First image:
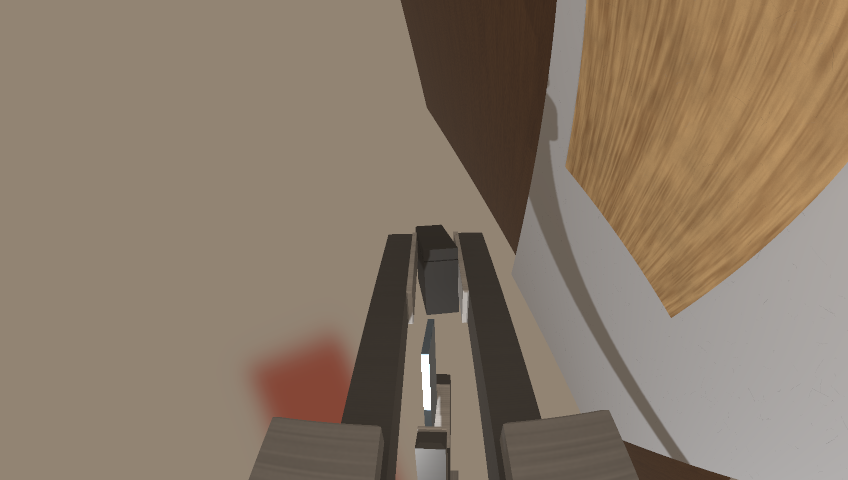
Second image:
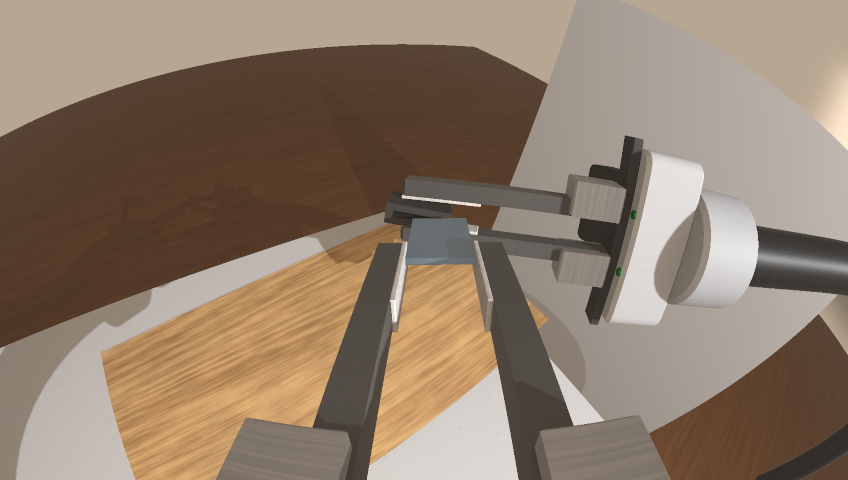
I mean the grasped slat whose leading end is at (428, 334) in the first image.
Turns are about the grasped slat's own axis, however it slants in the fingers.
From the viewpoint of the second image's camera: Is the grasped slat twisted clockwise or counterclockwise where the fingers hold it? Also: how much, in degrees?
0°
